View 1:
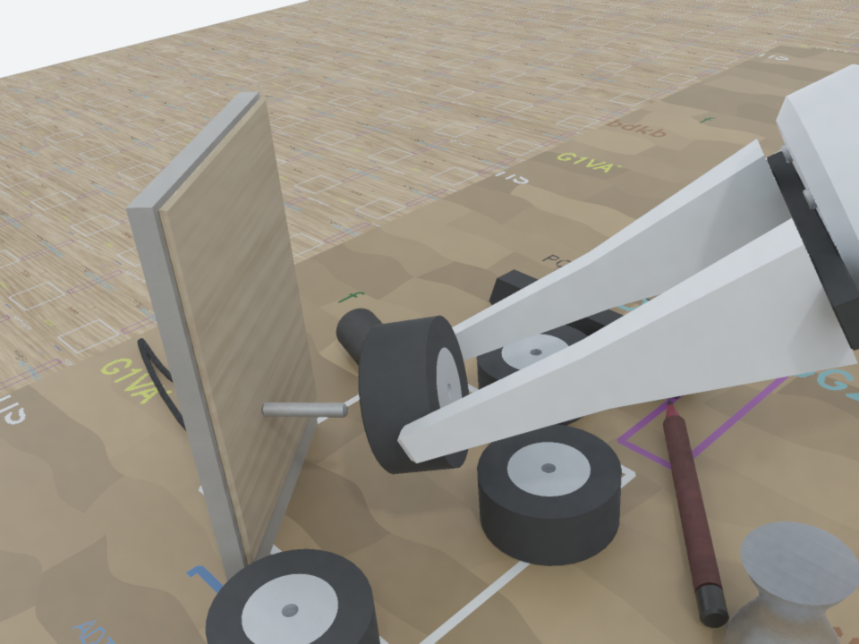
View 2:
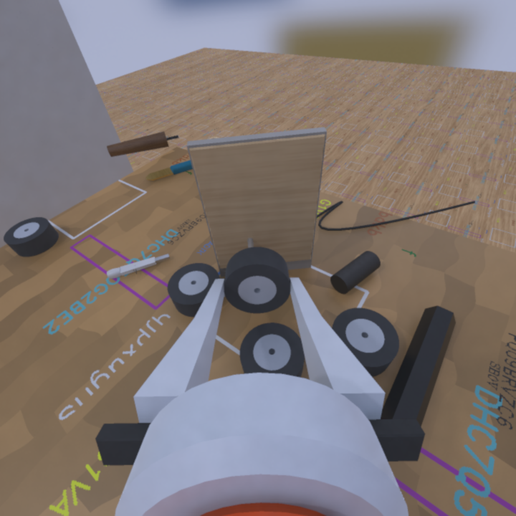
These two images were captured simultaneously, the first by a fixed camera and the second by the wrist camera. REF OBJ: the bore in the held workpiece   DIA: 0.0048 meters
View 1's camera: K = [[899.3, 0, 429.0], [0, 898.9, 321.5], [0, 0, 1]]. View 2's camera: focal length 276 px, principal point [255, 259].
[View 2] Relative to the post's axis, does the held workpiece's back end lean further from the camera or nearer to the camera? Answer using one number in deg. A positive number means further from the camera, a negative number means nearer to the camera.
-10.8
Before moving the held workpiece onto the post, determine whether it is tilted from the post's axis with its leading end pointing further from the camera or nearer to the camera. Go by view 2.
further
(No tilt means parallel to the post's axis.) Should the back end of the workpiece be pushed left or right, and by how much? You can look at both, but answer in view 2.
Right, 3.0°
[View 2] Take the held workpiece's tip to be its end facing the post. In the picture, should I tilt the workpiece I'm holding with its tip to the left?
Yes
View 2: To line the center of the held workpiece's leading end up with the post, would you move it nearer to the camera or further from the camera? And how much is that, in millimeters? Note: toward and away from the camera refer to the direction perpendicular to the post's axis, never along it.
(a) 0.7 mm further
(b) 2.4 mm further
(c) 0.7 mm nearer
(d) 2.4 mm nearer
b
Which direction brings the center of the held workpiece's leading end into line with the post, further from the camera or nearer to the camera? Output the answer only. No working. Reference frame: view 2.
further
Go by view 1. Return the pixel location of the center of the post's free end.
[347, 410]
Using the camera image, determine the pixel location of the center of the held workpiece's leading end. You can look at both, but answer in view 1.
[385, 398]
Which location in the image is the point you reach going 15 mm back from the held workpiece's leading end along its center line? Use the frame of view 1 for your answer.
[431, 393]
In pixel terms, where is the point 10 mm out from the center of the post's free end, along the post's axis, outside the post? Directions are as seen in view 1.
[378, 410]
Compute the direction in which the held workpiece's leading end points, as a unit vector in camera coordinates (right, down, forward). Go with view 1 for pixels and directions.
[-0.95, 0.14, 0.28]
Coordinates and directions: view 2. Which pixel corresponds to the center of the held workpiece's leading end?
[256, 271]
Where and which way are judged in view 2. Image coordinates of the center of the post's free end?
[252, 262]
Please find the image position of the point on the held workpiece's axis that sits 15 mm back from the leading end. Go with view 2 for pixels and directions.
[257, 285]
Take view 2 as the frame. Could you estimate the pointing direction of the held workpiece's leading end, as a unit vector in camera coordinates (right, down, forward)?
[-0.01, -0.60, 0.80]
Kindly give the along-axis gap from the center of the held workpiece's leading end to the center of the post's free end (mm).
11.9
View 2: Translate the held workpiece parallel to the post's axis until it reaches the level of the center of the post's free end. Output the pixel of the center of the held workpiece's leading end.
[255, 260]
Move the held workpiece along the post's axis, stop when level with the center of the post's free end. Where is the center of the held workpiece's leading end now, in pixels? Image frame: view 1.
[348, 398]
